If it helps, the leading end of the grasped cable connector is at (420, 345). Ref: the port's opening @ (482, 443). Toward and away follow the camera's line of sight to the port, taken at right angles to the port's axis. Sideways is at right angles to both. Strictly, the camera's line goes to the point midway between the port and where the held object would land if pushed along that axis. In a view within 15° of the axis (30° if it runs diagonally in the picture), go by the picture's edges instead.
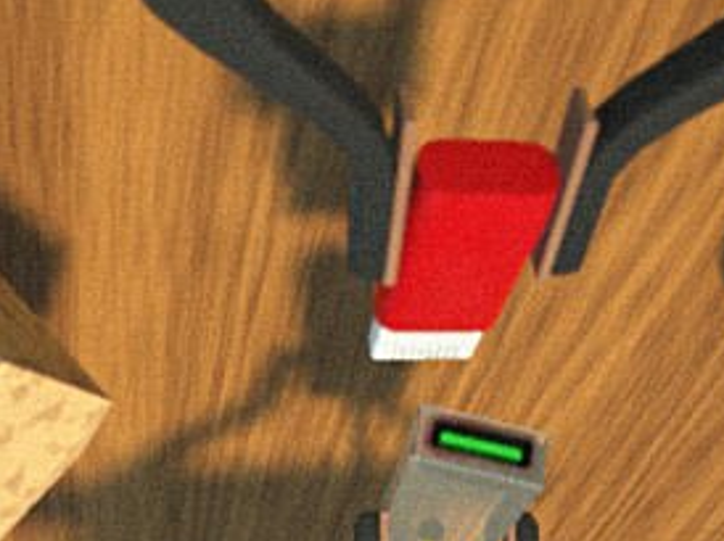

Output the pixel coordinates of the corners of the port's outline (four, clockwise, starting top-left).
(434, 416), (535, 440), (530, 470), (428, 446)
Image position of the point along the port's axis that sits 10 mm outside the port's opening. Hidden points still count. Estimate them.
(497, 417)
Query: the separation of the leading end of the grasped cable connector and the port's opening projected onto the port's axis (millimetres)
3 mm
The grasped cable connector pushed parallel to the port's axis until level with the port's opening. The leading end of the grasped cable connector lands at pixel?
(417, 353)
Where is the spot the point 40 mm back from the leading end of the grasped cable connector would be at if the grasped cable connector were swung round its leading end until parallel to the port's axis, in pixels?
(472, 186)
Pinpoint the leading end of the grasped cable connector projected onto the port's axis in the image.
(486, 436)
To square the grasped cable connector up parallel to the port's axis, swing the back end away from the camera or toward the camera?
Toward
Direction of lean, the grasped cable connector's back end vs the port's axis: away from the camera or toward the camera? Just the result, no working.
Away
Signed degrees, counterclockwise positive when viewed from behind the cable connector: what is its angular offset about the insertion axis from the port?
+16.5
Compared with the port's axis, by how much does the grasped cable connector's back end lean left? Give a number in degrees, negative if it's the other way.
-1.2
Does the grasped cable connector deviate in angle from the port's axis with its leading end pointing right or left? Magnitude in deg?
Left, 1.2 deg
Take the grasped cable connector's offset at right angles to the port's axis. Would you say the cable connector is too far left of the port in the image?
Yes
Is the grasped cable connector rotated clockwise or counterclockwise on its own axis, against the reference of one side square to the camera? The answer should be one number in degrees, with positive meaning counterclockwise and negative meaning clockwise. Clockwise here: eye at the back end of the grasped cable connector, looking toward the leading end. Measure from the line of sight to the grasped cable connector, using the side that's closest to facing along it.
25.8
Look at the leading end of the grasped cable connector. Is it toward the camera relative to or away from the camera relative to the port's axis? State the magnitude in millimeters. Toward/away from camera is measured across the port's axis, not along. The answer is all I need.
Away, 9 mm
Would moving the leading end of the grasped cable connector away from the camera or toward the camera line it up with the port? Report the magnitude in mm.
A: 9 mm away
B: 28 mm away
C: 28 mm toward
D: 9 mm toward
D
